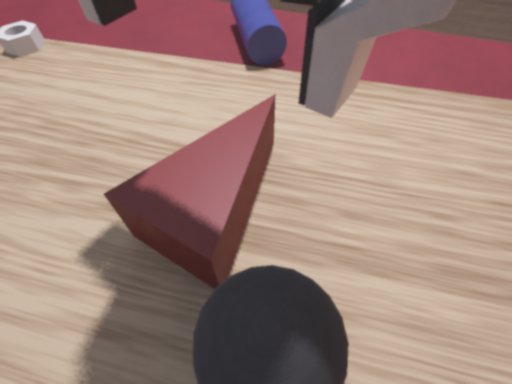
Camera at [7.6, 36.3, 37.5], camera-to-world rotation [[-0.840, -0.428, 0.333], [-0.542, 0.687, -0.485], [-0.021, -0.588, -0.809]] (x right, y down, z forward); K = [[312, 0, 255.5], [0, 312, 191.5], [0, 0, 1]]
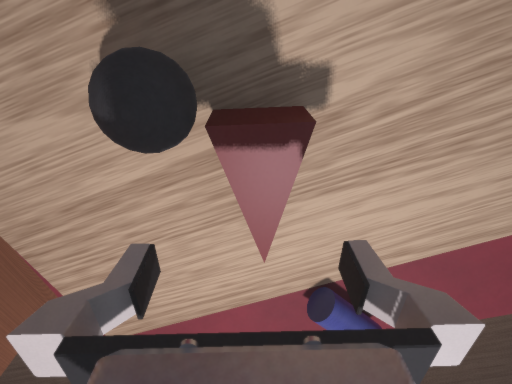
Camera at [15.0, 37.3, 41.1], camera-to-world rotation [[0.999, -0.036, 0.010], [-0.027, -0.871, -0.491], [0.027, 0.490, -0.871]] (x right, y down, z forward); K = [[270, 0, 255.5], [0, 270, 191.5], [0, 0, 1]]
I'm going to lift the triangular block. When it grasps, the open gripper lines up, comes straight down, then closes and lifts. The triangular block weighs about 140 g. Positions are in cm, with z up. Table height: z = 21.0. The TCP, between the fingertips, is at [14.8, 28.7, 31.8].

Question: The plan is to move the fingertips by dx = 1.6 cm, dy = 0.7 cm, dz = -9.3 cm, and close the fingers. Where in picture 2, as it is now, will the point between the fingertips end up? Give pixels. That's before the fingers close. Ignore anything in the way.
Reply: [270, 161]

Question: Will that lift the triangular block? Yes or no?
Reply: Yes

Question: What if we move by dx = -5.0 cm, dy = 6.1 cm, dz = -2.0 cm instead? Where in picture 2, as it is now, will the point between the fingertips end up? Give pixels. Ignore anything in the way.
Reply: [120, 113]

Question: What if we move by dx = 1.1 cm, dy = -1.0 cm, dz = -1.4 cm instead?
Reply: [272, 250]

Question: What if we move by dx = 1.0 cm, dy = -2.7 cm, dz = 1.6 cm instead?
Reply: [274, 324]

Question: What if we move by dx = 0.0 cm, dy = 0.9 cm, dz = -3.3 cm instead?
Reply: [248, 201]
